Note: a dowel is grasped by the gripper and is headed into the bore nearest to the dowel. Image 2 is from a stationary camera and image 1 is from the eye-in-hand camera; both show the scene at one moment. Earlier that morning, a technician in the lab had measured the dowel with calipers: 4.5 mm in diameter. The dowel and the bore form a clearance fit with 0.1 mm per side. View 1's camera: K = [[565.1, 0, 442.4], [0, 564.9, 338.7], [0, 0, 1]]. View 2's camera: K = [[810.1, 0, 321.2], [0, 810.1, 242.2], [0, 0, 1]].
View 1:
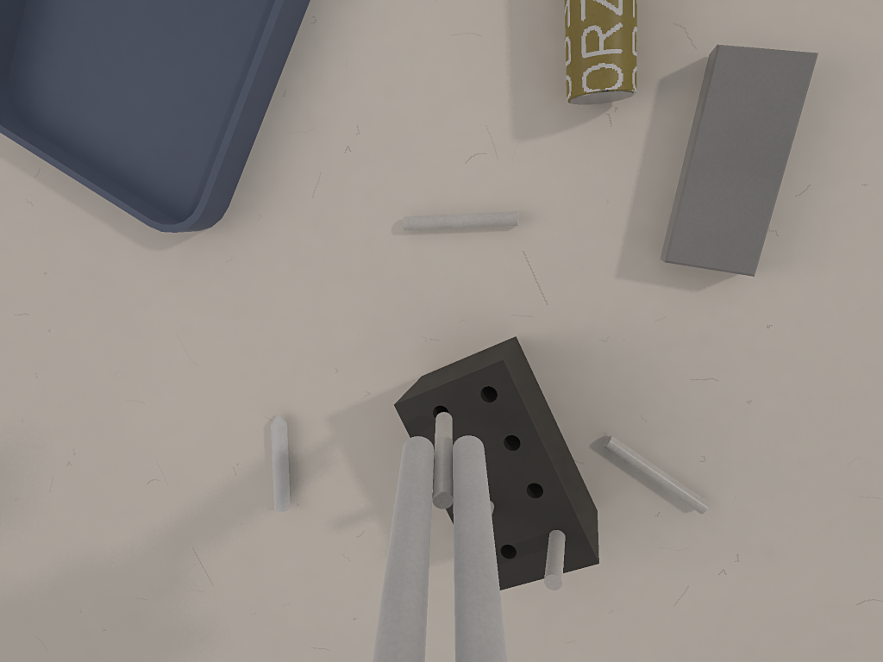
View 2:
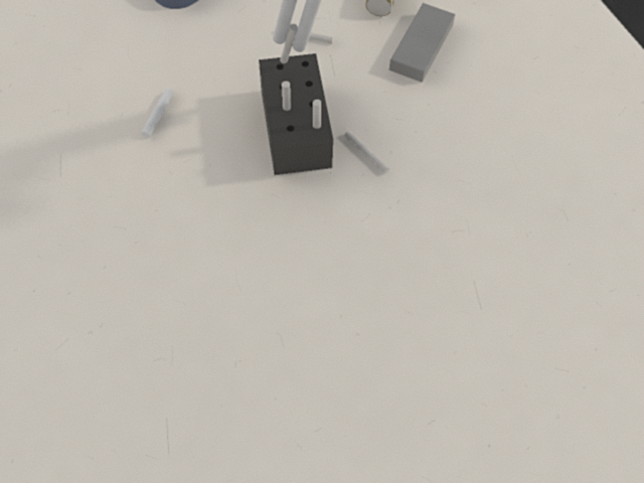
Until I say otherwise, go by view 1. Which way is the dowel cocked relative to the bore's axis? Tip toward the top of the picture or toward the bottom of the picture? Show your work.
Tip at (444, 419)
30 mm back along its center line: (443, 483)
If it were straight, that would be at (412, 466)
The difference has a component of 15.3 px toward the bottom of the picture
At about 4.07 px/mm, that's 15.3 / 4.07 = 3.8 mm
Its rear end leans asin(3.8 / 30) = 7° that way, so its tip points toward the top of the picture
So: up
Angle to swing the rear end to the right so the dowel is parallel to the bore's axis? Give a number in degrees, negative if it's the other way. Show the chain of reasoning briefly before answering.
Tip at (444, 419)
30 mm back along its center line: (443, 483)
If it were straight, that would be at (412, 466)
The difference has a component of 29.7 px to the right
At about 4.3 px/mm, that's 29.7 / 4.3 = 6.9 mm
Its rear end leans asin(6.9 / 30) = 13° that way, so its tip points to the left
So: -13
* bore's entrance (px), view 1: (440, 413)
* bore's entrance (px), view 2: (279, 66)
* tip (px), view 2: (283, 59)
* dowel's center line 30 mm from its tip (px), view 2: (291, 32)
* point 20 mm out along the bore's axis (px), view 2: (278, 43)
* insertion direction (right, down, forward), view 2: [-0.01, 0.48, 0.88]
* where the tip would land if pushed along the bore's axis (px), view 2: (284, 66)
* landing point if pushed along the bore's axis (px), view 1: (449, 411)
